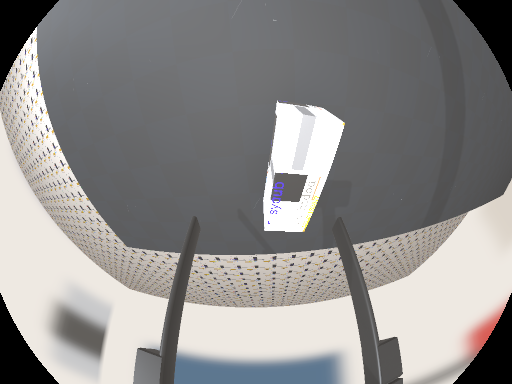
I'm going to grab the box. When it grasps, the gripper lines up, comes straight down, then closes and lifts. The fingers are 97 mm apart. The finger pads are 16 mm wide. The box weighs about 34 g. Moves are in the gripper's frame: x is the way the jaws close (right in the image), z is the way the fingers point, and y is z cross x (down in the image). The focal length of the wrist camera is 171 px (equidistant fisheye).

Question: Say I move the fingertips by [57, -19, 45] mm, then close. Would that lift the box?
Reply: No.

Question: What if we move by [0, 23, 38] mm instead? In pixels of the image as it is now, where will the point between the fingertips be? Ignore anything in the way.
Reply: [264, 208]

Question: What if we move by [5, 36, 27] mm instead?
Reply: [269, 226]
